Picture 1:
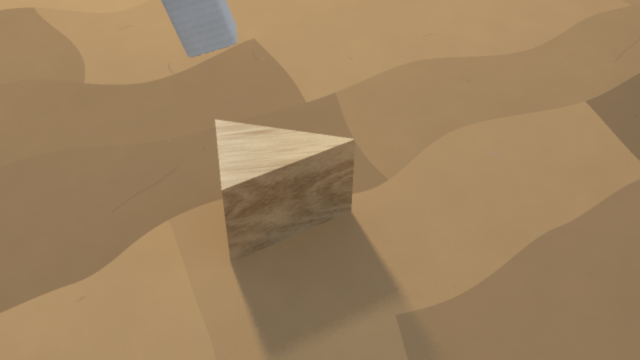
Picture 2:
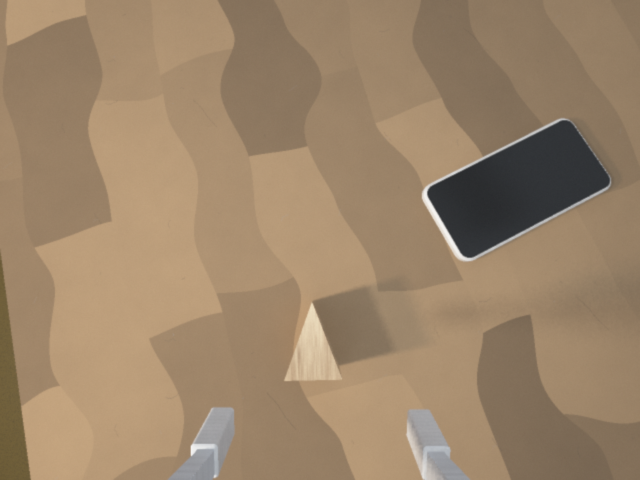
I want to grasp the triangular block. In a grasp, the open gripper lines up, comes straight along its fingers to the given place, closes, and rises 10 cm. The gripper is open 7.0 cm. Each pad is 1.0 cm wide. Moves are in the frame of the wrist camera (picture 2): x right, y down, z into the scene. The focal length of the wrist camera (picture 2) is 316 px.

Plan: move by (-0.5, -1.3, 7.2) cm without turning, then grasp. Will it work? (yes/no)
no

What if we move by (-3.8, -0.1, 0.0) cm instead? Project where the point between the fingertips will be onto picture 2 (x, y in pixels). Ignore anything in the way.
(226, 419)

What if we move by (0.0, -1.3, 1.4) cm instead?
(320, 376)
